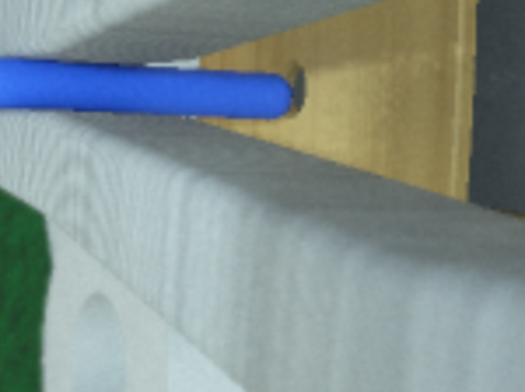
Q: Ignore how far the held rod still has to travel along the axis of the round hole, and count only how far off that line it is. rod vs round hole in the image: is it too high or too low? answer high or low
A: low
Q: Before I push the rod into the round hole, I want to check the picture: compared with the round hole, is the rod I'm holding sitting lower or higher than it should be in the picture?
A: lower
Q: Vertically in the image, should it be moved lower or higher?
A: Higher
